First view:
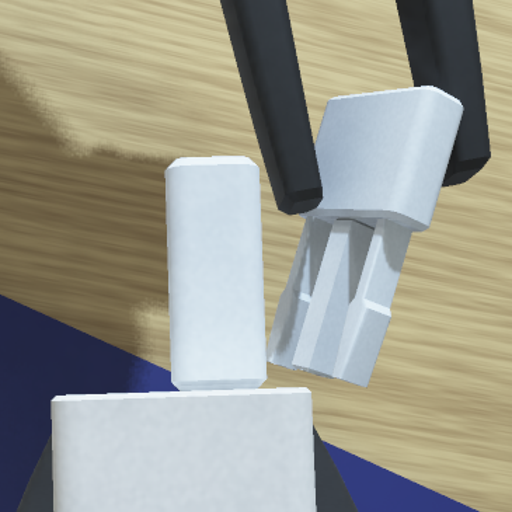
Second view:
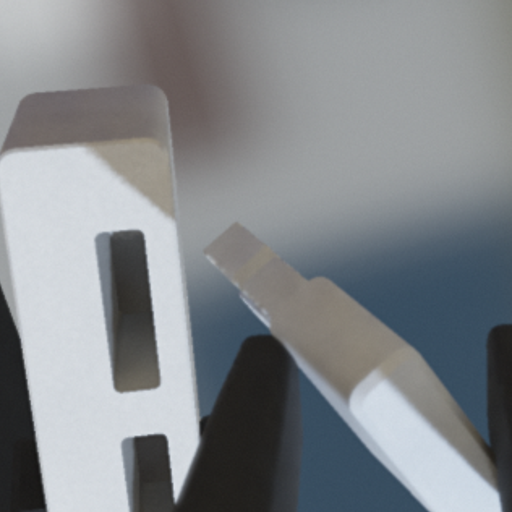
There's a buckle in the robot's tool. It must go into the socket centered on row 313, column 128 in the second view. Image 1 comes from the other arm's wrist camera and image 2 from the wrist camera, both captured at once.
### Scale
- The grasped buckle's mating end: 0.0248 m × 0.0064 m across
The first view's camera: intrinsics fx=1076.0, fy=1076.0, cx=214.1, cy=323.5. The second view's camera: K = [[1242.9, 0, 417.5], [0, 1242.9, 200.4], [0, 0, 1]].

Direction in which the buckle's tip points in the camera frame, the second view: [-0.50, -0.30, 0.81]
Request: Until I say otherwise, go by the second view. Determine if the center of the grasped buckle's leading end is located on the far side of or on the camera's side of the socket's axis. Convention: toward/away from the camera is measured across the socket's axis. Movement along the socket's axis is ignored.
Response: Camera's side
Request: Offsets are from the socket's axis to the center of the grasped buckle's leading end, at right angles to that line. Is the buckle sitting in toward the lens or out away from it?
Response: in
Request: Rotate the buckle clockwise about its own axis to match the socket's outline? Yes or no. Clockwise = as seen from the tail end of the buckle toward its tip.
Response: Yes
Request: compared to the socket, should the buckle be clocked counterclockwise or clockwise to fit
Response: clockwise
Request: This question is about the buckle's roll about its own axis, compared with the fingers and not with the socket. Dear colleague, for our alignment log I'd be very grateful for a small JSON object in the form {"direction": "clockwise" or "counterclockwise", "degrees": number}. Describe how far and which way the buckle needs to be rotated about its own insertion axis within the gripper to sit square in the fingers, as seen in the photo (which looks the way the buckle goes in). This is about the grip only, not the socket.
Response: {"direction": "clockwise", "degrees": 31}
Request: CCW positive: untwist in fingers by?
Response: -31°
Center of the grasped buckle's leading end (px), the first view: (313, 373)
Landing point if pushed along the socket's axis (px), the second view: (261, 280)
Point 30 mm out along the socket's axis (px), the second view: (123, 417)
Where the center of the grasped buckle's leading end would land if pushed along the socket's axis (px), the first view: (314, 390)
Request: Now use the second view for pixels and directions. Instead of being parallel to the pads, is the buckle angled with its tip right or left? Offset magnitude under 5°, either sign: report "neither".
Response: Left
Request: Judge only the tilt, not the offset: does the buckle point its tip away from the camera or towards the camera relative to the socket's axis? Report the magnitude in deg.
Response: 0°
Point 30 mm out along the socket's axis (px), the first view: (197, 218)
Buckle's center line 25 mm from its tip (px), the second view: (341, 360)
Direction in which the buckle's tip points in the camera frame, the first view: [-0.29, 0.96, -0.06]
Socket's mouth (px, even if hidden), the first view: (203, 394)
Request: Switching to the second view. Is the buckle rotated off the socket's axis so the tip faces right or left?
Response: Left
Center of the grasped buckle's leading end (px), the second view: (263, 288)
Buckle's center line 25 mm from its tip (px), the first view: (353, 235)
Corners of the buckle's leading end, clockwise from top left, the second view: (201, 251), (236, 220), (320, 323), (288, 352)
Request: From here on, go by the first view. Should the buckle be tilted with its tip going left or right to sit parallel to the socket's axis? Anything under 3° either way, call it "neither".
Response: Right
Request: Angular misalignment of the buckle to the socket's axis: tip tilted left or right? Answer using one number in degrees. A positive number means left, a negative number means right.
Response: 19
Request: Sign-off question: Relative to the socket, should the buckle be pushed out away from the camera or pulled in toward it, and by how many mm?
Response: In toward the camera, 4.2 mm
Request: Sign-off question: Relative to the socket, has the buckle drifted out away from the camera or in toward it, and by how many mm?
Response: Out away from the camera, 4.2 mm
